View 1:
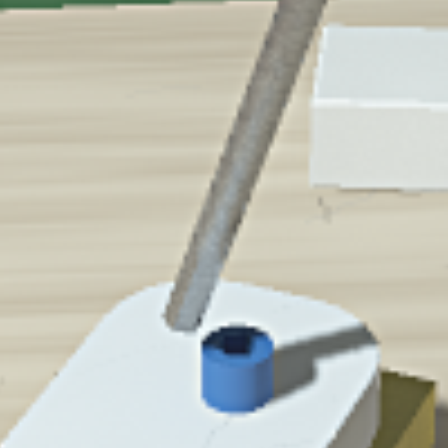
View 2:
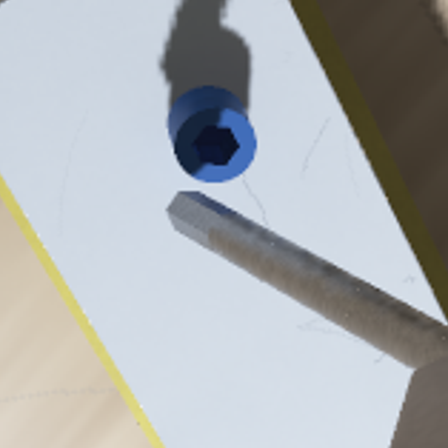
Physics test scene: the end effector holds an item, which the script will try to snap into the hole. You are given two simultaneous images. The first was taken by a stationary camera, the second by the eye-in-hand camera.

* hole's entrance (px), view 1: x=237, y=345
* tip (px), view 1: x=180, y=322
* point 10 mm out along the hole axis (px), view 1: x=237, y=262
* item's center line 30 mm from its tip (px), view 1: x=269, y=87
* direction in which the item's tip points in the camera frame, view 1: [-0.23, 0.65, 0.72]
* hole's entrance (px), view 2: x=215, y=145
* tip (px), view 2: x=185, y=210
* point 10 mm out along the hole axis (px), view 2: x=230, y=186
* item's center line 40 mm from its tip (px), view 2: x=392, y=326
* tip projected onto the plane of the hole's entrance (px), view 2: x=181, y=195
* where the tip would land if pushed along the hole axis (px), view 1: x=181, y=351
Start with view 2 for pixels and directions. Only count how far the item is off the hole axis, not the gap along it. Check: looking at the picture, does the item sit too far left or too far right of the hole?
Too far left
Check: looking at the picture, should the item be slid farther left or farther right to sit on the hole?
Farther right
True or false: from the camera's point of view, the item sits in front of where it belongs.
False
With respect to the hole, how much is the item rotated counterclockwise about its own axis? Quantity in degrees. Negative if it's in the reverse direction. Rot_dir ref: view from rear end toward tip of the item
-3
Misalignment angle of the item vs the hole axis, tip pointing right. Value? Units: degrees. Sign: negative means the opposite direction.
-18
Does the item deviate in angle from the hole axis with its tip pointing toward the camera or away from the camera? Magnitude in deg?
away, 4°
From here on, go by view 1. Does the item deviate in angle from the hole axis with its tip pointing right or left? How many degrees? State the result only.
left, 17°
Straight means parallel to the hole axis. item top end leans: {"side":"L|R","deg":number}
{"side":"R","deg":17}
